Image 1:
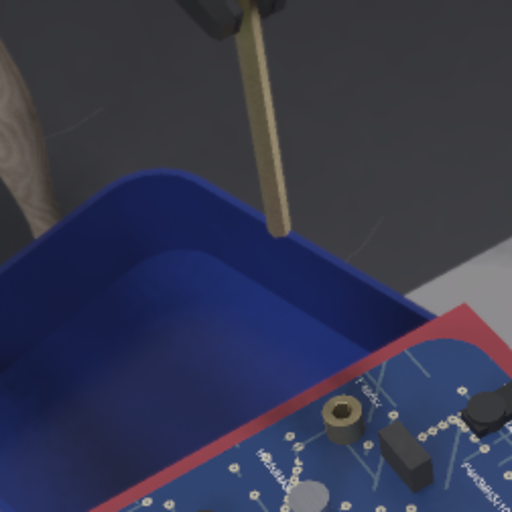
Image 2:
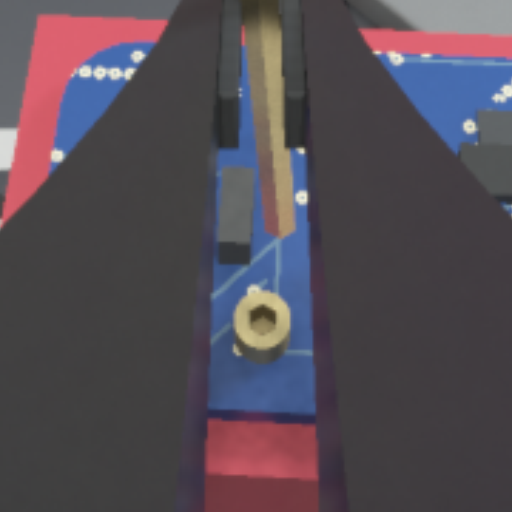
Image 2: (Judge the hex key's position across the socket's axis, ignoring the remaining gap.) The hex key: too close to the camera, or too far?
Too close
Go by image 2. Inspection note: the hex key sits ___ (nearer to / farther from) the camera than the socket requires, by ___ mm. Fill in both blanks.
Nearer to, 5.2 mm
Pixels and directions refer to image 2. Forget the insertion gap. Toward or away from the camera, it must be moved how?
Away from the camera
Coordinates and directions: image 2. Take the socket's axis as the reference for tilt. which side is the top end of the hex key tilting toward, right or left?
left
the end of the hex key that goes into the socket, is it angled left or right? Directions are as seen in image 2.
right
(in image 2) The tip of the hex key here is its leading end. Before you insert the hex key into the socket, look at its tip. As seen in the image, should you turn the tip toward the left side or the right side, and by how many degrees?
The left side, 3 degrees
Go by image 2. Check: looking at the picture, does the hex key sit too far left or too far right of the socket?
Too far right
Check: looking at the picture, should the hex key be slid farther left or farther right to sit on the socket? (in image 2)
Farther left
